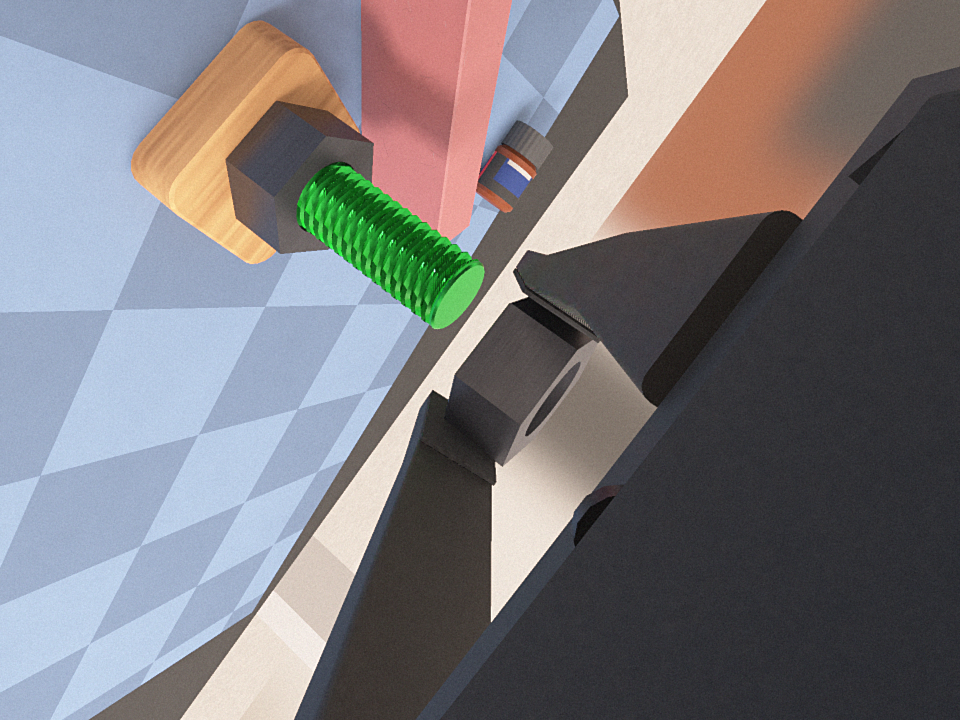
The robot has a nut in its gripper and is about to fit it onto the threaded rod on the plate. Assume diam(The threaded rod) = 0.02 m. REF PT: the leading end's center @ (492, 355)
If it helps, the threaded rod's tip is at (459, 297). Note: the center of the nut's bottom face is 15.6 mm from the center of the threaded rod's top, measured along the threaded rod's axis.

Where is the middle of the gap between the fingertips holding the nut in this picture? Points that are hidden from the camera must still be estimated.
(502, 351)
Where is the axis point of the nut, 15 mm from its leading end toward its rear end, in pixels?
(545, 394)
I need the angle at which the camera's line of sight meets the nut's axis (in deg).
76.1°
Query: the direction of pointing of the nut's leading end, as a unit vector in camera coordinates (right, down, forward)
[-0.78, -0.58, 0.25]
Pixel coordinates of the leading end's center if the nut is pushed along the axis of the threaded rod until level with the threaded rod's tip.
(441, 315)
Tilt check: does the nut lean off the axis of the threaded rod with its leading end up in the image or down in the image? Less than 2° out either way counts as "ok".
ok
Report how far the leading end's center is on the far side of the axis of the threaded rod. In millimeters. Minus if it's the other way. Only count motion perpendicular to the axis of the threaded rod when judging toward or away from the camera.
-2.9
